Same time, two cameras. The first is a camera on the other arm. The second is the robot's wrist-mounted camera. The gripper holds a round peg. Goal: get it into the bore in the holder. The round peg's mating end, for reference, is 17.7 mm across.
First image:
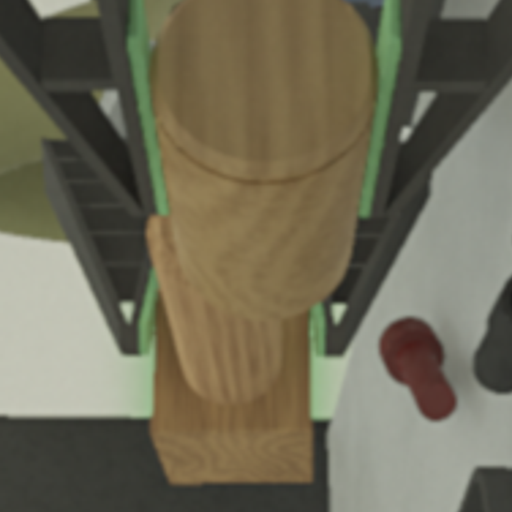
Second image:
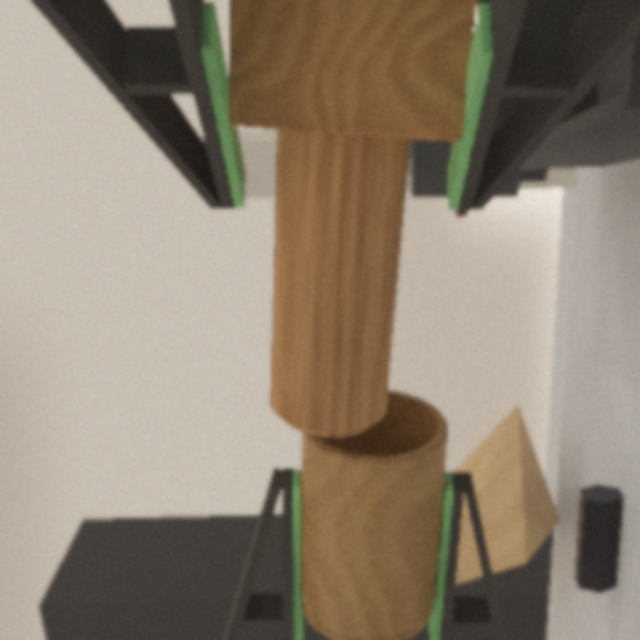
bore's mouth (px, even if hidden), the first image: (263, 239)
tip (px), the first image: (209, 223)
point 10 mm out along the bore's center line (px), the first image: (263, 272)
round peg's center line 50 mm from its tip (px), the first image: (234, 371)
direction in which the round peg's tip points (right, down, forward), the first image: [-0.04, -0.28, -0.96]
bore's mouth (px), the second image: (374, 422)
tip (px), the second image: (327, 416)
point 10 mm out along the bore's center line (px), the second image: (377, 365)
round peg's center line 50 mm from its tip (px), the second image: (348, 63)
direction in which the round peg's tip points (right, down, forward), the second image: [-0.07, 0.86, 0.51]
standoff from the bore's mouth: 3.3 mm
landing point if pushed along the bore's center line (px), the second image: (327, 434)
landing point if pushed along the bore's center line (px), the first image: (208, 211)
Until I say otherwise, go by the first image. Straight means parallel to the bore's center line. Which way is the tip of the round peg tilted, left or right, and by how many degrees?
Left, 2 degrees
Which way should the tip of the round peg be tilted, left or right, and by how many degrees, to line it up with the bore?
Right, 2 degrees
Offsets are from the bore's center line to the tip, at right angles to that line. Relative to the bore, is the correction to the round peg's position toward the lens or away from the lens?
Toward the lens
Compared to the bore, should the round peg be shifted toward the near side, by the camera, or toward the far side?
Toward the near side, 4.4 mm.
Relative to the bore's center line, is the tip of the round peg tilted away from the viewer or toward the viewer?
away
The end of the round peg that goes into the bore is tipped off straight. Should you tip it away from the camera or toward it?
toward
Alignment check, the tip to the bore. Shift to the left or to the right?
right
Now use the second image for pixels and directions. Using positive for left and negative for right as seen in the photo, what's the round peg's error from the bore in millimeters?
+7.3 mm
